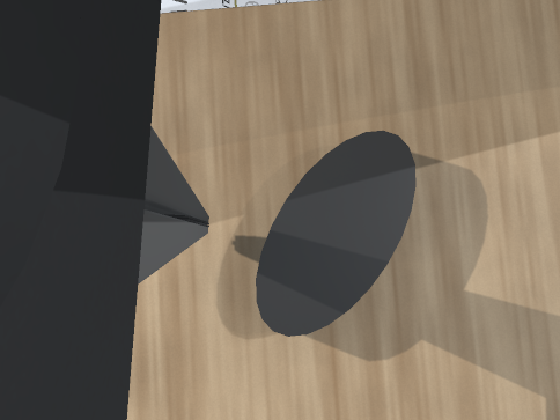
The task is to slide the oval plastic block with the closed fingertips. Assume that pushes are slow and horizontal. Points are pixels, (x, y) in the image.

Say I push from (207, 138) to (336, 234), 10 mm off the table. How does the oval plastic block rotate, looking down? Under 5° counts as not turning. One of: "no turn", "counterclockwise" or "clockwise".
no turn
